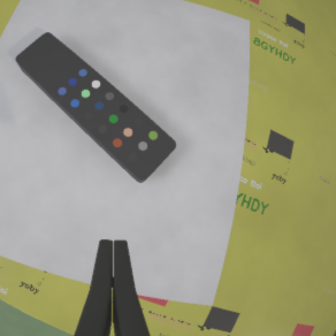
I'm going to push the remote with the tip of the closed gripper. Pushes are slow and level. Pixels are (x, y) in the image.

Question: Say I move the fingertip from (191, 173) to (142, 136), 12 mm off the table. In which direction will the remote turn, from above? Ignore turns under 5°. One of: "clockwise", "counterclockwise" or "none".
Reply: none
